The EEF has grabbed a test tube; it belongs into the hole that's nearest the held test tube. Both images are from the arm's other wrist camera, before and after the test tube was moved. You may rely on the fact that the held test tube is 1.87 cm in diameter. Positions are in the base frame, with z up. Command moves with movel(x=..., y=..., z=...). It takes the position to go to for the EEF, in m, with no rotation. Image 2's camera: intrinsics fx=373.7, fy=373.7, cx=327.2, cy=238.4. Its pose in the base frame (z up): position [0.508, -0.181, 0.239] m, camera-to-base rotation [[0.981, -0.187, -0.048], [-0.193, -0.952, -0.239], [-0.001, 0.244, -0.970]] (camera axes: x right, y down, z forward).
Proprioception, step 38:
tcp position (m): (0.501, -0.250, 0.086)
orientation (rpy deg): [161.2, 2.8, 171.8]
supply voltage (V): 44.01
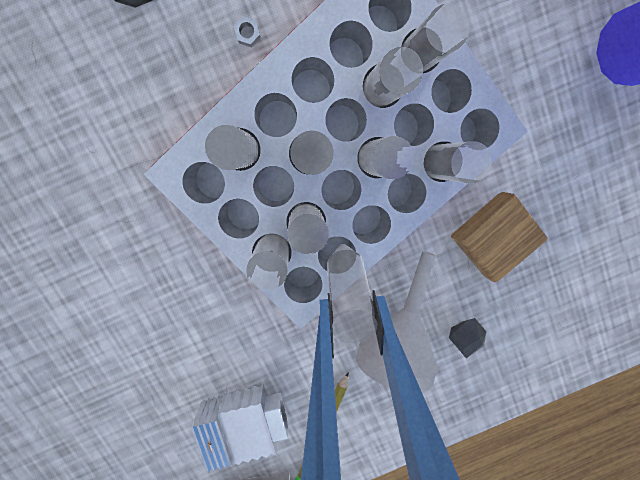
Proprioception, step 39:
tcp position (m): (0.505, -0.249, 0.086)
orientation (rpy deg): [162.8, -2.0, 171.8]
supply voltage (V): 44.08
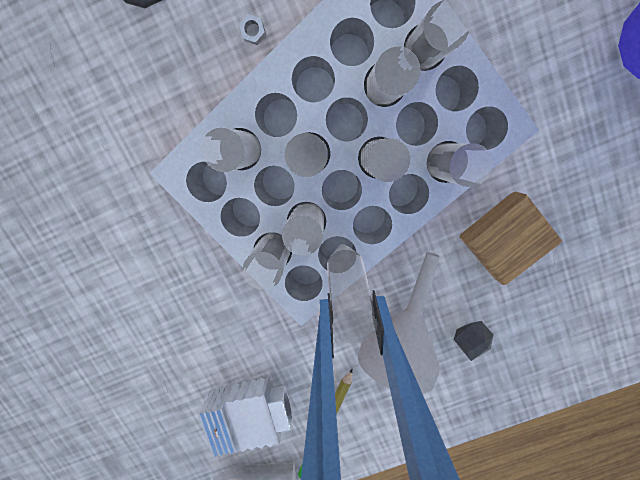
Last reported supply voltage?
44.08 V
